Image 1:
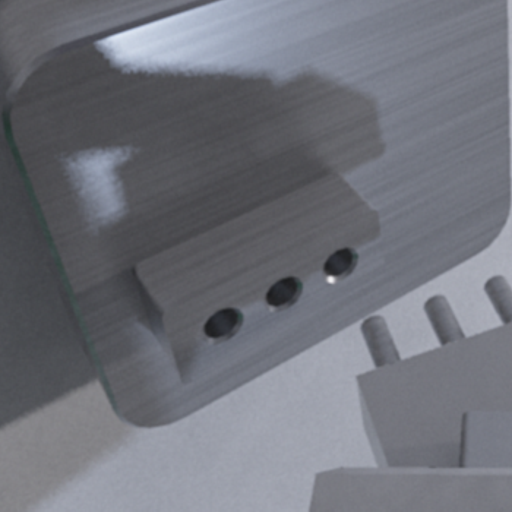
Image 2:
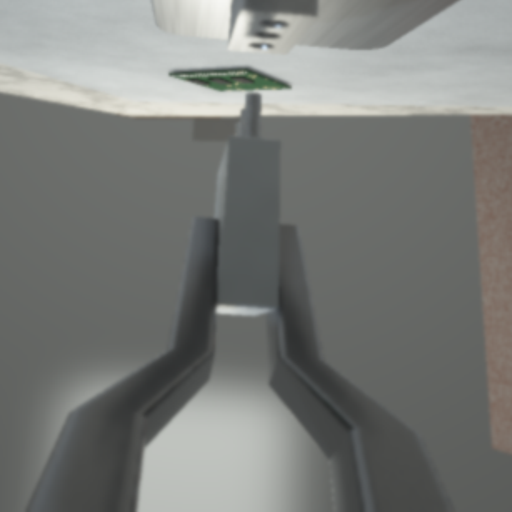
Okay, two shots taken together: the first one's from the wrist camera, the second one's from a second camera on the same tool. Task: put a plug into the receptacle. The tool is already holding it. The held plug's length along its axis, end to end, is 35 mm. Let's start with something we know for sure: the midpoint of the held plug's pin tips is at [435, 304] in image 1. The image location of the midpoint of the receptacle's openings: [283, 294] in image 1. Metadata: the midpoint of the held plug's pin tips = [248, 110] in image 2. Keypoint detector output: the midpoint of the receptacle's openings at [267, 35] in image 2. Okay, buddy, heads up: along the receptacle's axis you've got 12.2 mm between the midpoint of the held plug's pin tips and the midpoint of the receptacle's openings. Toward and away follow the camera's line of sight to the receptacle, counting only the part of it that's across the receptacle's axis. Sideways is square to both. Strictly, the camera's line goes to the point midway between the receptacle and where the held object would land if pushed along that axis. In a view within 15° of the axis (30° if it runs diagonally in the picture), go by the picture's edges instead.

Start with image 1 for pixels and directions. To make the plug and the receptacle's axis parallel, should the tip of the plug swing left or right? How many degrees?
Left, 14 deg
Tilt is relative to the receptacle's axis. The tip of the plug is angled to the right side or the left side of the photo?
It is angled to the right side.
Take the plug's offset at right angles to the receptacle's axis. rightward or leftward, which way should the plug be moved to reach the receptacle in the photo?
leftward
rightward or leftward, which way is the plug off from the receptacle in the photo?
rightward
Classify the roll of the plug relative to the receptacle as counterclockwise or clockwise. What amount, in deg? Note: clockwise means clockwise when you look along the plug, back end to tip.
0 deg
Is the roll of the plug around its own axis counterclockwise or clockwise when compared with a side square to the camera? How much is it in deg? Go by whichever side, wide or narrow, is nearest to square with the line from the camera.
Clockwise, 15 deg
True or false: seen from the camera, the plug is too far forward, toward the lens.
False
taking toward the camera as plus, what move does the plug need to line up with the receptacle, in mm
+6.3 mm
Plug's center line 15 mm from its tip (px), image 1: [481, 399]
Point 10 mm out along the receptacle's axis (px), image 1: [322, 344]
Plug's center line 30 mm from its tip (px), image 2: [240, 275]
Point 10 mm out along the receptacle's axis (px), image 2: [264, 90]
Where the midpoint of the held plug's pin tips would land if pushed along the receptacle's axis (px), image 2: [251, 52]
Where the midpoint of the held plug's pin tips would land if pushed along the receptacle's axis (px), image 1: [383, 249]
